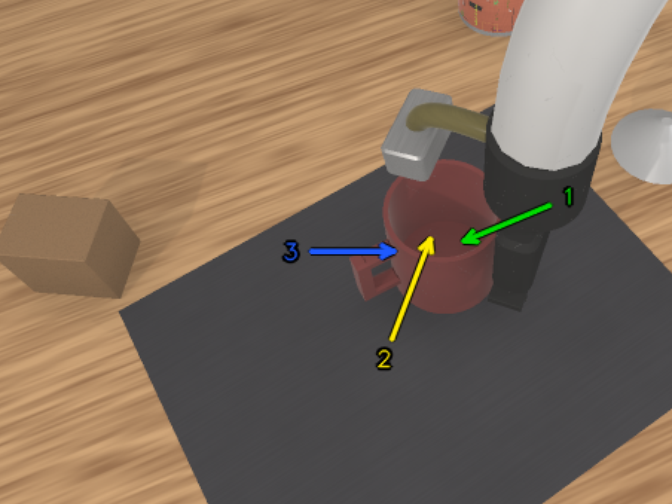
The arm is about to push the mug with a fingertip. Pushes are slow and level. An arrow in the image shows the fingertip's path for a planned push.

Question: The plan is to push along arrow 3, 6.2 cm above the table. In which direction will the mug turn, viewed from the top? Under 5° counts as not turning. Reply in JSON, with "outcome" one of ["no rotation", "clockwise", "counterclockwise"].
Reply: {"outcome": "counterclockwise"}
